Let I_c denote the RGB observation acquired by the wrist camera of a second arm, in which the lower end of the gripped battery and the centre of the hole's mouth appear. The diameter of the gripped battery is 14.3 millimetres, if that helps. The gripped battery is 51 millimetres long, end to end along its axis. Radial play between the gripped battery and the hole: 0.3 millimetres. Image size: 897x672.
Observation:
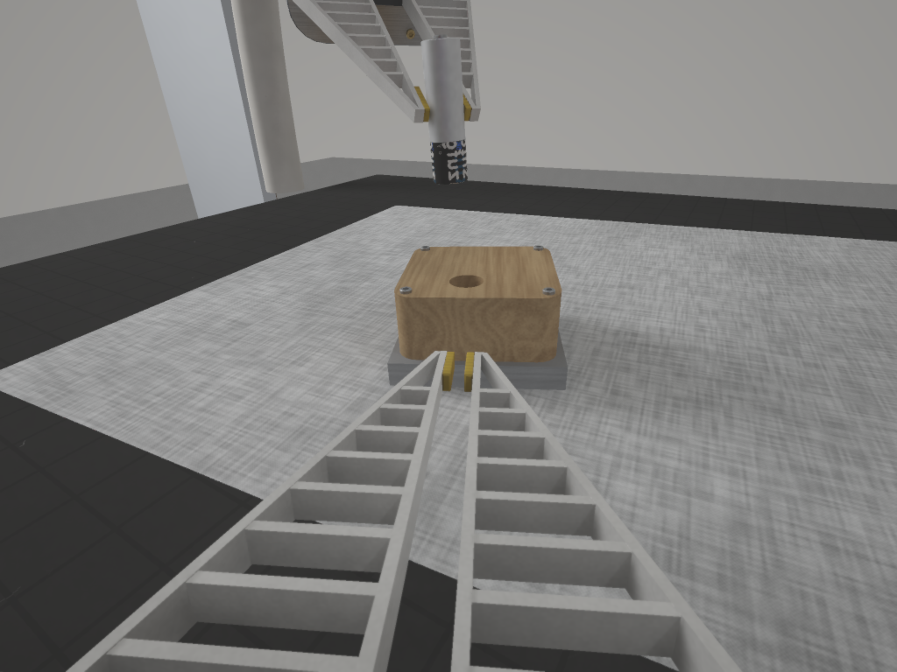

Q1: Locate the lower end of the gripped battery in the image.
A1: [450, 181]

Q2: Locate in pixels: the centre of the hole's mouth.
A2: [466, 281]

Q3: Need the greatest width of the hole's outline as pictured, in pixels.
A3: 35

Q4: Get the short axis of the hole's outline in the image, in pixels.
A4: 13

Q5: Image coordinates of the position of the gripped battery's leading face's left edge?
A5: [433, 182]

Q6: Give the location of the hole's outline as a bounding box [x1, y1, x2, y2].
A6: [449, 275, 483, 287]

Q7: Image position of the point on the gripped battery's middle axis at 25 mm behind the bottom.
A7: [445, 114]

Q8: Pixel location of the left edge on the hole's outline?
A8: [449, 281]

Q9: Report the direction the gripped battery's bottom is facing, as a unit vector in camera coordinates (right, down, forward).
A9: [0.08, 0.87, 0.48]

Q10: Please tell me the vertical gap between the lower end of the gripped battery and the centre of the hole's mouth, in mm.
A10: 39.5

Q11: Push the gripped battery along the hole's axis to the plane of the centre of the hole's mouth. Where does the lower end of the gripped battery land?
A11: [453, 271]

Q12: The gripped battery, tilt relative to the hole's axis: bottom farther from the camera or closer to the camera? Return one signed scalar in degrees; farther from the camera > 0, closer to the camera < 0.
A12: 1

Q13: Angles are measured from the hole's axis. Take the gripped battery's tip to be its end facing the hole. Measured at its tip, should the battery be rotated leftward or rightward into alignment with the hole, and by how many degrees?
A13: Leftward, 2°

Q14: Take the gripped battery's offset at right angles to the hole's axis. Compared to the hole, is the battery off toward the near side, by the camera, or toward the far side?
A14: Toward the far side, 13.1 mm.

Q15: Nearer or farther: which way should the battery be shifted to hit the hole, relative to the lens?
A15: Nearer
